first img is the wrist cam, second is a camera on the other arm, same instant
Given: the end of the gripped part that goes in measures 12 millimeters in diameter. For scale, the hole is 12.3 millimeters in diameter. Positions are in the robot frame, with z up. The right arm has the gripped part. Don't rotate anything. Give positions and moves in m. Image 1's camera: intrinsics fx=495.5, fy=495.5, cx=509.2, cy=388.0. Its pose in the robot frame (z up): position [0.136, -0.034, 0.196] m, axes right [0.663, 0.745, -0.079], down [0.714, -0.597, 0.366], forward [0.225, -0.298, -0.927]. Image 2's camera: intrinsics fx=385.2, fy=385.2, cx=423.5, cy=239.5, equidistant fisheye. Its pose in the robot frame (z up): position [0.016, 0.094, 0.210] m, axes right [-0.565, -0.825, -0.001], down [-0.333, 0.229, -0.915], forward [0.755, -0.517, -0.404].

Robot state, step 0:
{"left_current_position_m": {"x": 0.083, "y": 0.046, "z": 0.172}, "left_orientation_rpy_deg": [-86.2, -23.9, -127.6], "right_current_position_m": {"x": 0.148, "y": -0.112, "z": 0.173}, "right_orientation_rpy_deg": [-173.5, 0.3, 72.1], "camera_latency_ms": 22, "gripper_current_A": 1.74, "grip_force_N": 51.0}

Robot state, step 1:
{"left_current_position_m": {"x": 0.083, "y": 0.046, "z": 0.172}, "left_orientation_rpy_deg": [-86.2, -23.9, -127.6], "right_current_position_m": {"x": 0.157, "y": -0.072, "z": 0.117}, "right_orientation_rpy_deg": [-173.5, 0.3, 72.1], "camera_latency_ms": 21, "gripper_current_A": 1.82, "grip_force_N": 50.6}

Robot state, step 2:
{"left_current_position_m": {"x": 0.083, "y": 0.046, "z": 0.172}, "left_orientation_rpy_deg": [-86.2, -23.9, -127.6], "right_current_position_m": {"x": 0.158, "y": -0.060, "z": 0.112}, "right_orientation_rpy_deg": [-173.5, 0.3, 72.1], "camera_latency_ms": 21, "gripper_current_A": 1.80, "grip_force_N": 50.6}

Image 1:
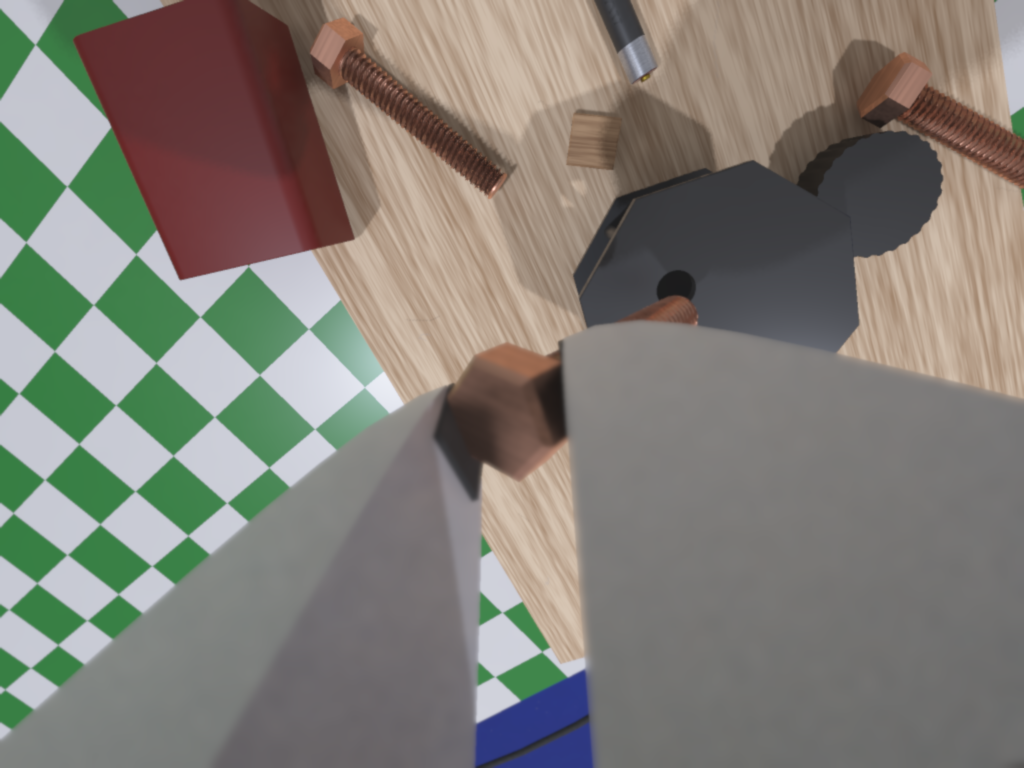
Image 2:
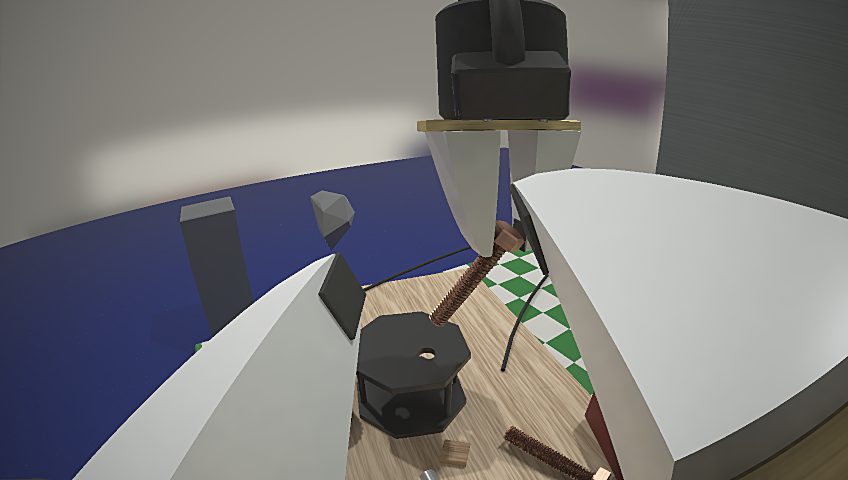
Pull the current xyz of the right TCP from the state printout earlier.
{"x": 0.158, "y": -0.060, "z": 0.112}

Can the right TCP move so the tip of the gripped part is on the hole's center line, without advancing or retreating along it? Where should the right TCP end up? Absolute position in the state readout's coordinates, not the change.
{"x": 0.160, "y": -0.054, "z": 0.112}

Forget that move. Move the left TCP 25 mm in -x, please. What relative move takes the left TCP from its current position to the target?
{"x": -0.025, "y": 0.000, "z": 0.000}
